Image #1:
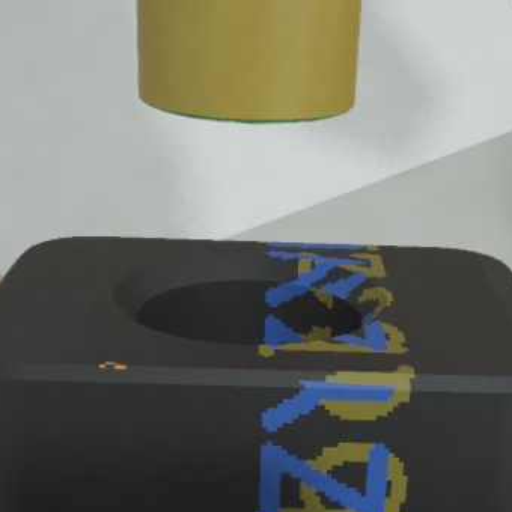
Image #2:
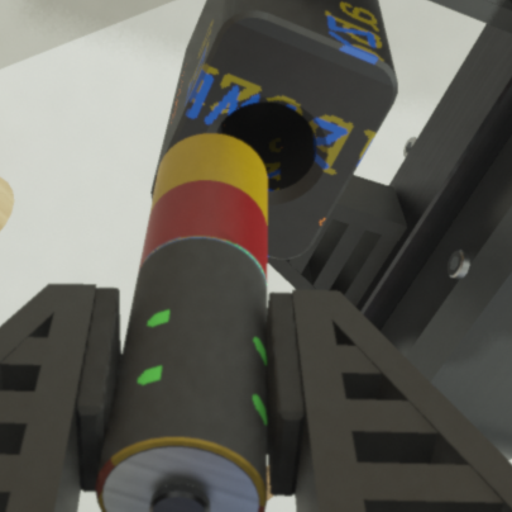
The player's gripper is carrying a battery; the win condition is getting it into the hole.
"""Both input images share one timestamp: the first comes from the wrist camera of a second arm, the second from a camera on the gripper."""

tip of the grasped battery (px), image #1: (247, 103)
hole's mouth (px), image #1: (250, 294)
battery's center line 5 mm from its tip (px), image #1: (249, 24)
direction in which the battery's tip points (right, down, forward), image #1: [-0.05, 0.90, 0.44]
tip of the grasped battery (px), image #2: (212, 180)
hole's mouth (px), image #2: (264, 153)
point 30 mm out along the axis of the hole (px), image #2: (258, 286)
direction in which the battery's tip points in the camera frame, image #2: [0.04, -0.52, 0.85]
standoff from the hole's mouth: 10.9 mm
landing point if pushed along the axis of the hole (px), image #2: (218, 139)
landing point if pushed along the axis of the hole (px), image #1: (244, 261)

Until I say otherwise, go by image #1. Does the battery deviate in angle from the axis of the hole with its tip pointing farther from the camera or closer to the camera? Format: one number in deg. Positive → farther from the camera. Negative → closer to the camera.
+1.2

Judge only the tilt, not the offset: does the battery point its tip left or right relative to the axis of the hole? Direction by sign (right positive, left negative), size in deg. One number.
-0.4

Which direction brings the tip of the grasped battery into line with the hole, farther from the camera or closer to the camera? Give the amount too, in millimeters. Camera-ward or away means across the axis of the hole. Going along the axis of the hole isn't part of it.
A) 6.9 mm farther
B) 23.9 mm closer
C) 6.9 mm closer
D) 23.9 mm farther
C

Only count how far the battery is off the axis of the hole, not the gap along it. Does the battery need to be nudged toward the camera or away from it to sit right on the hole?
Toward it

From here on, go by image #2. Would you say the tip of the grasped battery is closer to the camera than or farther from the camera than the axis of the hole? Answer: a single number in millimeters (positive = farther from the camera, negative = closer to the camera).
-1.5
